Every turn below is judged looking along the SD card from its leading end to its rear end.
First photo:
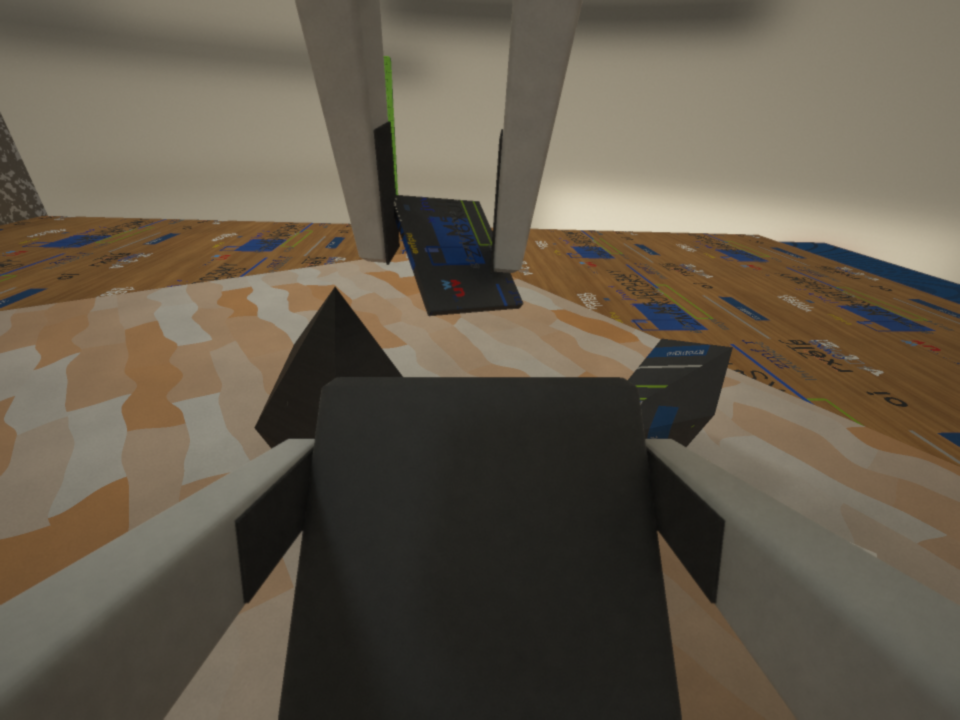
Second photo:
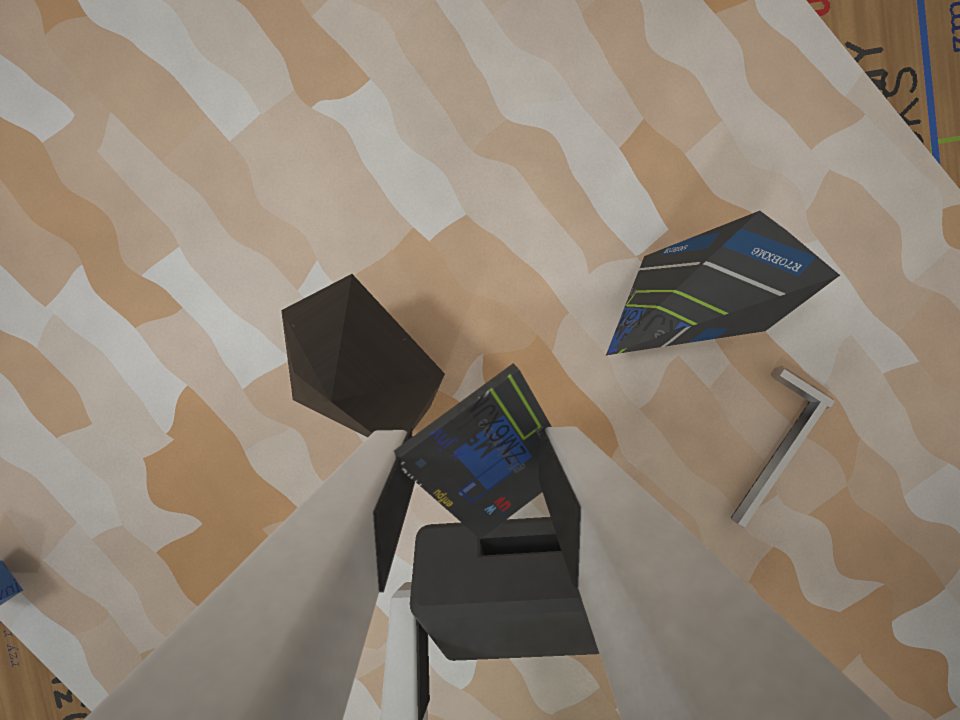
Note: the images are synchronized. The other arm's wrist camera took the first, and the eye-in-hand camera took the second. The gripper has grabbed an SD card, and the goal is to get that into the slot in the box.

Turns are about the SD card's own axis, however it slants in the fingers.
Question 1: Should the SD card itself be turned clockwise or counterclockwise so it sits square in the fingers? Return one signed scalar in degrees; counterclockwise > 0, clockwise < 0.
25.8
